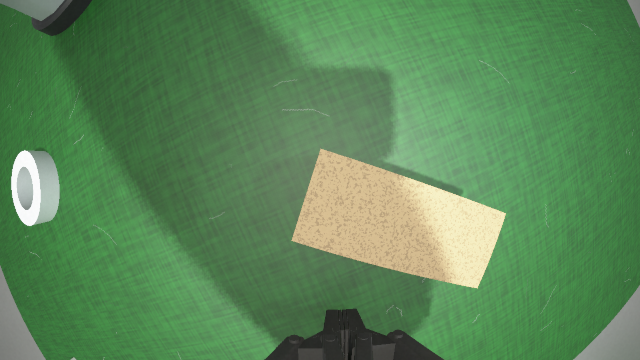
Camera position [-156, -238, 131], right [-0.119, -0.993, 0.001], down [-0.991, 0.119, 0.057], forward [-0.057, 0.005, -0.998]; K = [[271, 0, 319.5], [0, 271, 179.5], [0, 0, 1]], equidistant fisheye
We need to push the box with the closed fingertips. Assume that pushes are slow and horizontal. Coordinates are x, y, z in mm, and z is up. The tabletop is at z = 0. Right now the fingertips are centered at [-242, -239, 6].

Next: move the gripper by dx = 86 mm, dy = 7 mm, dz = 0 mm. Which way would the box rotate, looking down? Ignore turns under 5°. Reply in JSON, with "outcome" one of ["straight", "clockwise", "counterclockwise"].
{"outcome": "clockwise"}
